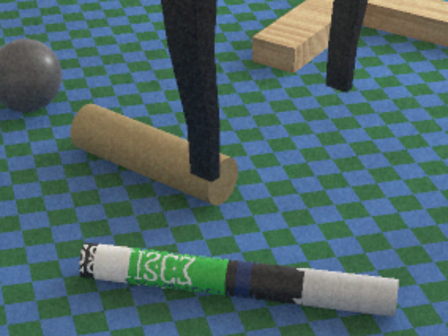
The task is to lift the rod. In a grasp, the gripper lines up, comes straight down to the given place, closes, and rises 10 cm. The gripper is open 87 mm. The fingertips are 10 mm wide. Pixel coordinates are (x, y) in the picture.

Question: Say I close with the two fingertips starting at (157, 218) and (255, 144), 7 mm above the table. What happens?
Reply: It's held firmly, and lifts cleanly.
